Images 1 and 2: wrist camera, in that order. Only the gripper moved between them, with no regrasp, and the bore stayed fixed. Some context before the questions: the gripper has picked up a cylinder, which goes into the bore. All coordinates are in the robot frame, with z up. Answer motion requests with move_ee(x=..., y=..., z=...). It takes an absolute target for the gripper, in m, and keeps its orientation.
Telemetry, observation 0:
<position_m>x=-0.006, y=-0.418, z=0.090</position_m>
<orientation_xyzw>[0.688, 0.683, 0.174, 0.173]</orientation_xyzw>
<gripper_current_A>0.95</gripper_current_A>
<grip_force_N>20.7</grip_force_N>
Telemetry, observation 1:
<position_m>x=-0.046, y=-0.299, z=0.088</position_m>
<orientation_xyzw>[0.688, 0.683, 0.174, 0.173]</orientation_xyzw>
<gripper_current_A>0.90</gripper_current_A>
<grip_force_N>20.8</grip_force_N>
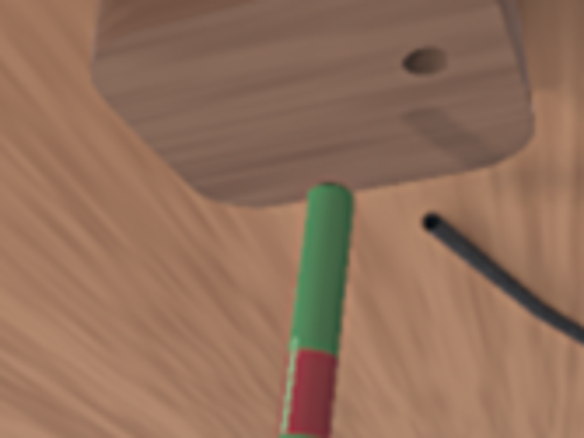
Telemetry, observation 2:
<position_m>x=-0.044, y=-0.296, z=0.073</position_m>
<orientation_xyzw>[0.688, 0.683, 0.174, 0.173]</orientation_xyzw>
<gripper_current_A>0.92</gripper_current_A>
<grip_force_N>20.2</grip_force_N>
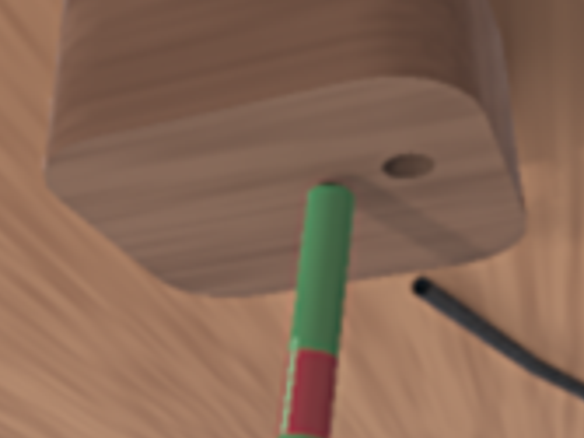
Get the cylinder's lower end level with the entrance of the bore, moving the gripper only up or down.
move_ee(x=-0.044, y=-0.296, z=0.071)
